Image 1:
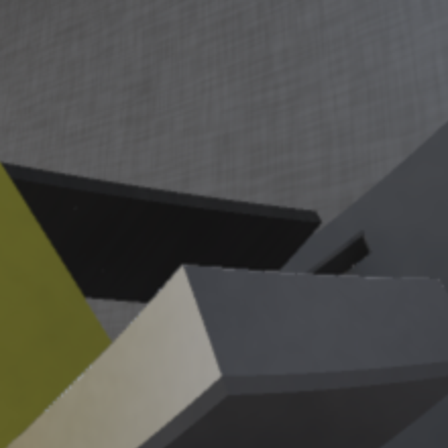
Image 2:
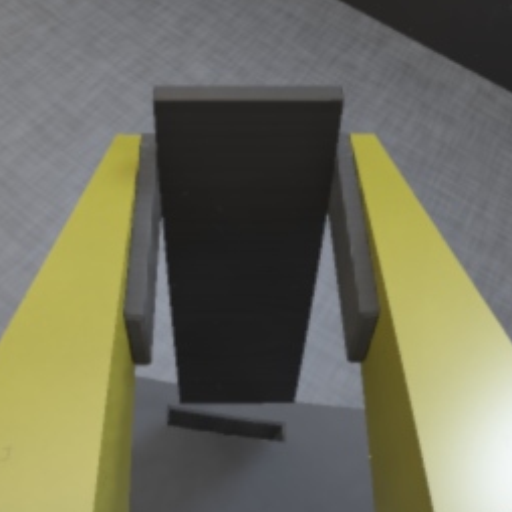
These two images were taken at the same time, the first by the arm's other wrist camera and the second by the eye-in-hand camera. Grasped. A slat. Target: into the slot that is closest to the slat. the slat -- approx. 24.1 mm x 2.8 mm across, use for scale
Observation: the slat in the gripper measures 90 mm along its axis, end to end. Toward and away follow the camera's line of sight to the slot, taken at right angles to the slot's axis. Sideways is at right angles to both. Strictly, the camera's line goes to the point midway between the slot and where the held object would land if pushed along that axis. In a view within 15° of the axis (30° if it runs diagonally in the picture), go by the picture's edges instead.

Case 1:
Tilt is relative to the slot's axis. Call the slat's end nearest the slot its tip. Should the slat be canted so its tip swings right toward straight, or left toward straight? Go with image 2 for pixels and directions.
Left
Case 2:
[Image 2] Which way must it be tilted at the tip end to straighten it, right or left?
left
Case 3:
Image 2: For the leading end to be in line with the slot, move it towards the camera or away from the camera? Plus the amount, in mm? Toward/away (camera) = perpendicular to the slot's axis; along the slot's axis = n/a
towards, 1.6 mm
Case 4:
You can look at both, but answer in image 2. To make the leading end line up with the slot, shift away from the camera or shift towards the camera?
towards
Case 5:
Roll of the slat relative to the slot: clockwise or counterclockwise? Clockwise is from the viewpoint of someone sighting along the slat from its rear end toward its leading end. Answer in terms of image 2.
counterclockwise
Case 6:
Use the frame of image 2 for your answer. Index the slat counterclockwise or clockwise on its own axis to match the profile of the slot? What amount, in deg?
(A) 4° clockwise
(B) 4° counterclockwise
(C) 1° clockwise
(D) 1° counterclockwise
A
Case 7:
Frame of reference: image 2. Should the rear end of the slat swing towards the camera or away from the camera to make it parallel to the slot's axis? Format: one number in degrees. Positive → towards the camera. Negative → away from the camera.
-12
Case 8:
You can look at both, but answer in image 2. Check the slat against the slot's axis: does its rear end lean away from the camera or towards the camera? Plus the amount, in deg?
towards, 12°
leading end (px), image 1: [280, 262]
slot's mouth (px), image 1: [310, 283]
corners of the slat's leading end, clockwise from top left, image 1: [316, 210], [323, 222], [244, 308], [240, 297]
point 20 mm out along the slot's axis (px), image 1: [245, 251]
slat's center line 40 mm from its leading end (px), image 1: [91, 243]
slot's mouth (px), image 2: [226, 424]
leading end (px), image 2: [237, 398]
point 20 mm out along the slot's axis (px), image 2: [250, 379]
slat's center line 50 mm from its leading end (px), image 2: [242, 272]
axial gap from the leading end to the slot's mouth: 9.1 mm
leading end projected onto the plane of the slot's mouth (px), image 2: [227, 418]
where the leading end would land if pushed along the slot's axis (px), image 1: [308, 276]
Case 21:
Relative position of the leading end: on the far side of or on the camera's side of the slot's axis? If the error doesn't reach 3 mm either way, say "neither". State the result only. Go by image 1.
neither
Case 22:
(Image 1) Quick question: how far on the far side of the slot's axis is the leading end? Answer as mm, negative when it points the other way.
+1.4
